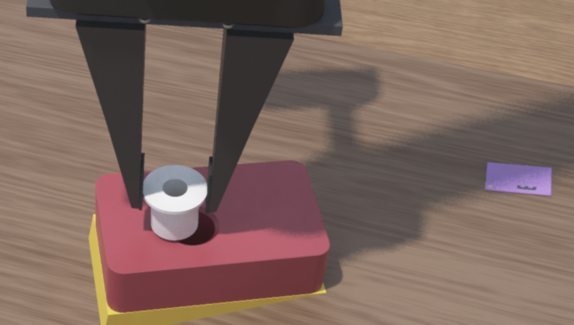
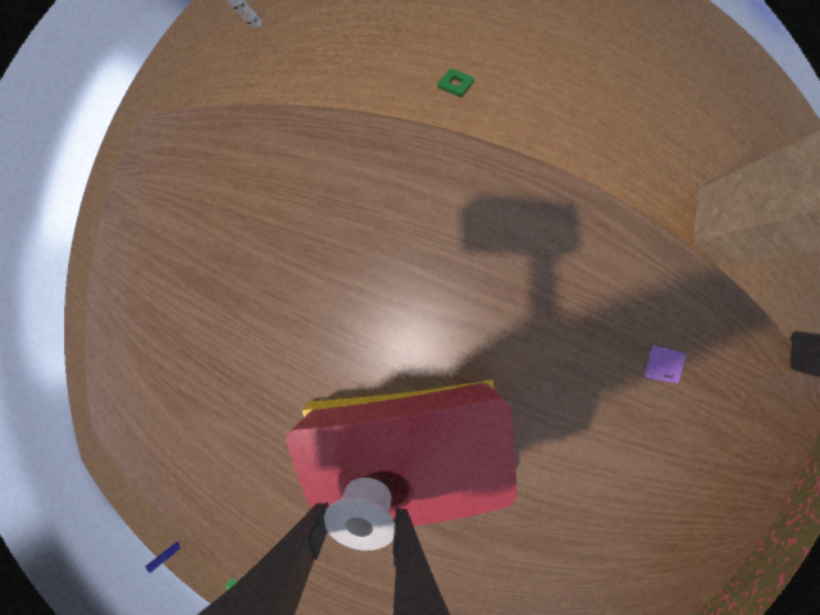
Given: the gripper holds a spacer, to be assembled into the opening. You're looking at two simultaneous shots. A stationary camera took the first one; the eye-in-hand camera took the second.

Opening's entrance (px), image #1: x=191, y=225
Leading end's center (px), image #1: x=174, y=222
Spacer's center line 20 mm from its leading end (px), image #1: x=174, y=194
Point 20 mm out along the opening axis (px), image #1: x=194, y=197
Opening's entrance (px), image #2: x=385, y=491
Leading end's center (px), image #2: x=367, y=496
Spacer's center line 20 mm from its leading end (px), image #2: x=360, y=520
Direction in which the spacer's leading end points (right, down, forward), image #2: [0.03, 0.00, 1.00]
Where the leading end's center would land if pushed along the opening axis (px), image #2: x=368, y=493
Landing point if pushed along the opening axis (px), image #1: x=174, y=226
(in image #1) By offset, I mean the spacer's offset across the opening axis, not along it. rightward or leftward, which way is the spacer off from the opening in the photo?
leftward
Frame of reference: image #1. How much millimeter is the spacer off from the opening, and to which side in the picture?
8.7 mm to the left
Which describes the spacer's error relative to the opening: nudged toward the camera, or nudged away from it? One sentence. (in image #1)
It's nudged toward the camera.
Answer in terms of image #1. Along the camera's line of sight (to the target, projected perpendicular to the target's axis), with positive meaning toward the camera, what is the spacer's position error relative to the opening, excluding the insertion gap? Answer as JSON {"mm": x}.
{"mm": 1.6}
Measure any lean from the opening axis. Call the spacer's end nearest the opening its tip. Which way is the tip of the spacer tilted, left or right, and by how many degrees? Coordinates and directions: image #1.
Right, 2 degrees
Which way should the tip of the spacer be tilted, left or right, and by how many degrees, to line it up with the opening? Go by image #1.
Left, 2 degrees
